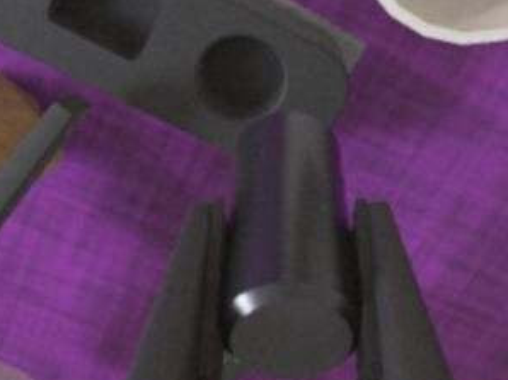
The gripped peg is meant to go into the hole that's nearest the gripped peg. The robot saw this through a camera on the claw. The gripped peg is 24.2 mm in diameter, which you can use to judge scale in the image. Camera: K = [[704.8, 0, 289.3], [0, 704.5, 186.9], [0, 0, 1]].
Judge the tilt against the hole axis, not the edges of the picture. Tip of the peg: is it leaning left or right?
Left.
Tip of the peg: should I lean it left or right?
Right.
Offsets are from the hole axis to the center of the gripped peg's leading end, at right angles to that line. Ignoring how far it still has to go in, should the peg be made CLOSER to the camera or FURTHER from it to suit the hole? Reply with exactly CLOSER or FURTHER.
CLOSER
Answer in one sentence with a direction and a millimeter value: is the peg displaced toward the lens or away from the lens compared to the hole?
It is displaced 2.0 mm away from the lens.
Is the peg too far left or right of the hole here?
right
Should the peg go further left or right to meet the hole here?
left
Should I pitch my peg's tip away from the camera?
Yes.
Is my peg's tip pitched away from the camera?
No.
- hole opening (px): (241, 79)
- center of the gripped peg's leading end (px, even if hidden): (287, 152)
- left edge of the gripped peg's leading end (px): (242, 147)
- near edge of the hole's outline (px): (245, 36)
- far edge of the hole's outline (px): (236, 120)
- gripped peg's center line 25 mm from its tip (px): (288, 224)
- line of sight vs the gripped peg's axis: 35.1°
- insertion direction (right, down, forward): [0.00, -0.42, 0.91]
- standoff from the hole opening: 46.0 mm
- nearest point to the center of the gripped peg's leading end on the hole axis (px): (227, 136)
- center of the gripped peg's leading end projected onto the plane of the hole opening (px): (288, 92)
